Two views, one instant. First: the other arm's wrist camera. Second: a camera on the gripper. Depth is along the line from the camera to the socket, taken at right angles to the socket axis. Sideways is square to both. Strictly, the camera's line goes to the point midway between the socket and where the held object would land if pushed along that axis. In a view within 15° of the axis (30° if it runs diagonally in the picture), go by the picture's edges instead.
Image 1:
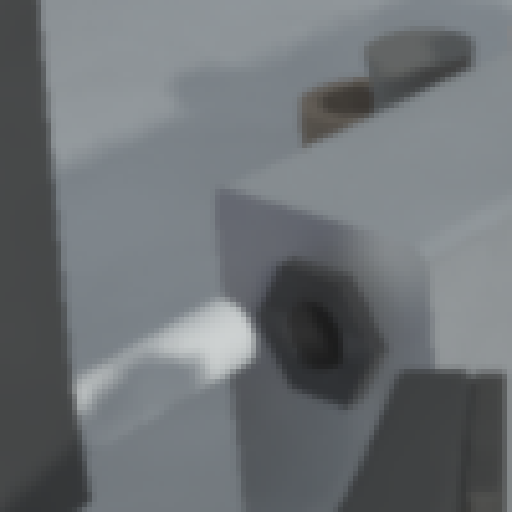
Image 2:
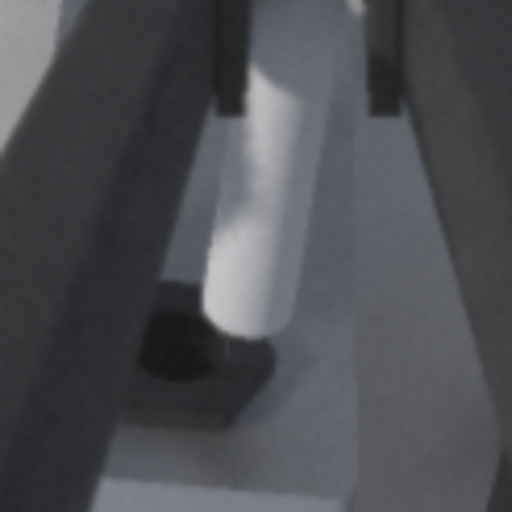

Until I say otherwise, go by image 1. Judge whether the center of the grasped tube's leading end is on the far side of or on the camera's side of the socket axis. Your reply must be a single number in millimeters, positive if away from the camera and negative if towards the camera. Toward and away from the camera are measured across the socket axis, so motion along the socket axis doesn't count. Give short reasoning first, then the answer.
Image 1: leading end at [228, 331], socket at [313, 337]
Image 2: leading end at [248, 304], socket at [178, 344]
Let g be the gap along the axis, d the offset away from image 1's camera, and s the offset downward in image 1
s ≈ -4.8 mm
In image 1 it looks 7.5 mm out along the axis: 0.77 g + 0.63 d + 0.01 s = 7.5
In image 2 it looks 5.4 mm across the axis (right is positive): 0.8 d - 0.59 s = 5.4
Solving: g = 7.2 mm, d = 3.2 mm
=> 3.2
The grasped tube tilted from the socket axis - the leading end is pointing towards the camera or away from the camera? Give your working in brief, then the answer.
If it were straight, the grasped tube would be seen about 52° from end-on
It's seen about 54° from end-on
Its rear end leans 54 - 52 = 2° away from the camera, so its leading end points towards the camera
=> Towards
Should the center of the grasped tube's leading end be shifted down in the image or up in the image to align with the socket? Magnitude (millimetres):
Down, 4.8 mm
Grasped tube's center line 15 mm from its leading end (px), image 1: [121, 392]
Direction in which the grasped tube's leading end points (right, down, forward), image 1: [0.63, -0.33, 0.70]
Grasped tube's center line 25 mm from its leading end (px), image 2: [287, 58]
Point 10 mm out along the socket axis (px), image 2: [189, 254]
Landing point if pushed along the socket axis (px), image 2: [239, 368]
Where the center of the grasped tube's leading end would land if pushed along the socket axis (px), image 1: [275, 306]
